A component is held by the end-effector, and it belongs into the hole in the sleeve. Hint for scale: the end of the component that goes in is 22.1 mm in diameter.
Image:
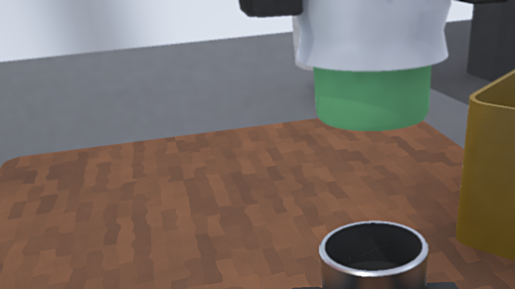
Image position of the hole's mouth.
[373, 244]

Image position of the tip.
[372, 114]

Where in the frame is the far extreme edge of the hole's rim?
[373, 222]

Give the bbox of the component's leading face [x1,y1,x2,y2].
[319, 101, 425, 131]

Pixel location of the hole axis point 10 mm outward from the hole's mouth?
[373, 205]

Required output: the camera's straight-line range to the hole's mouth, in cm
12.1 cm

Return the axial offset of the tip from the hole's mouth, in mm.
29.5

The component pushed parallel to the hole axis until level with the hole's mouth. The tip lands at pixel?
[373, 245]

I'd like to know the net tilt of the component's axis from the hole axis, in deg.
0
